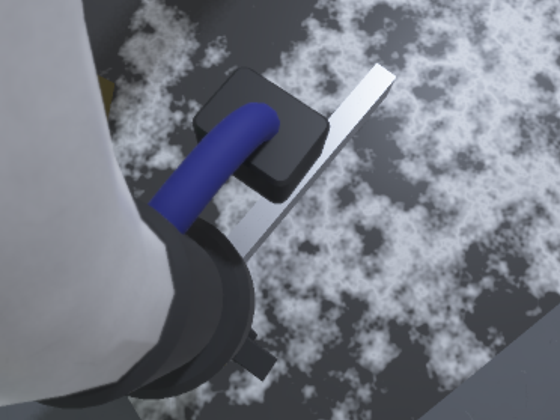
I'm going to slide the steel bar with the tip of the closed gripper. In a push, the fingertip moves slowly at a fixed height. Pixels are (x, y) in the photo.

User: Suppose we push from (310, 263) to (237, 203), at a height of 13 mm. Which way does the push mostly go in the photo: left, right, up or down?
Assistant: left

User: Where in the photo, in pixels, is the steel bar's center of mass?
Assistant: (305, 170)

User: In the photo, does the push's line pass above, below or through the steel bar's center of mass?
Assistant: Below it

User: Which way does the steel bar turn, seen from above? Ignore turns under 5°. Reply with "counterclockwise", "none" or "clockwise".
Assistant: clockwise
